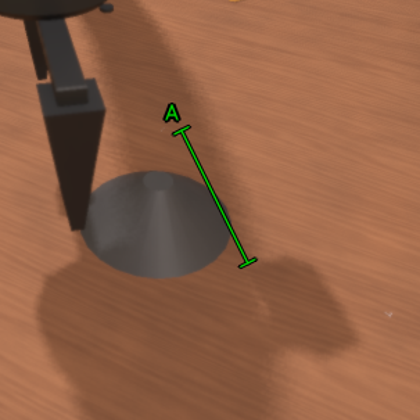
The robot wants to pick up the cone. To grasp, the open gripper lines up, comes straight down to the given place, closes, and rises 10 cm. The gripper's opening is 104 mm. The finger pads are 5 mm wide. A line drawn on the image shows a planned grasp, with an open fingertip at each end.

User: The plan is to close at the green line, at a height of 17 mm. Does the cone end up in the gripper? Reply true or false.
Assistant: false
